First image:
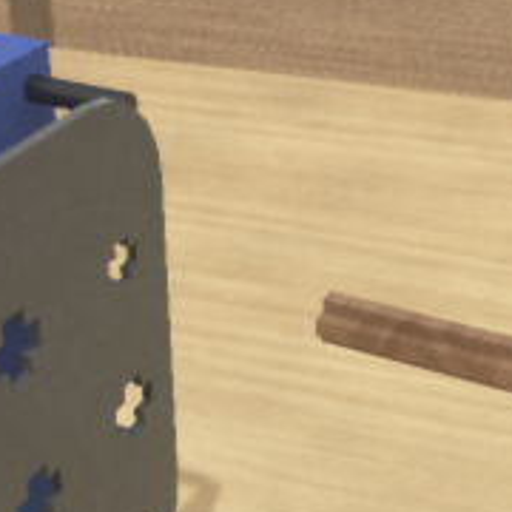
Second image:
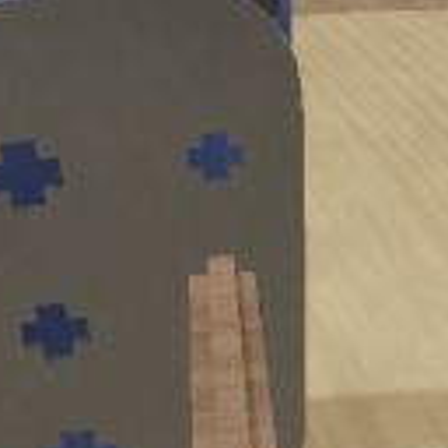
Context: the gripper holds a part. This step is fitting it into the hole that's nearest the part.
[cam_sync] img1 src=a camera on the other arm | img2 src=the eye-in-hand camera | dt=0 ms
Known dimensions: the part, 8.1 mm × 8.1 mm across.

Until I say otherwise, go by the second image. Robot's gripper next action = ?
It's lined up and straight, so push it straight in.
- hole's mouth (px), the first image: (123, 263)
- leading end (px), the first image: (325, 316)
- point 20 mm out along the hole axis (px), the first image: (220, 289)
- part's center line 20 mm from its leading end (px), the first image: (440, 346)
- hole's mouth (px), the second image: (215, 158)
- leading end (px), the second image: (222, 284)
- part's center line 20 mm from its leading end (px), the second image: (229, 380)
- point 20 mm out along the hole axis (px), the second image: (219, 213)
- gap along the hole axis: 40.0 mm
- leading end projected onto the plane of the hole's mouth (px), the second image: (214, 157)
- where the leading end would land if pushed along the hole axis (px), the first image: (122, 263)
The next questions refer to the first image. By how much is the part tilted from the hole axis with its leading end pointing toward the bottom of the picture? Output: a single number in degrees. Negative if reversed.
0
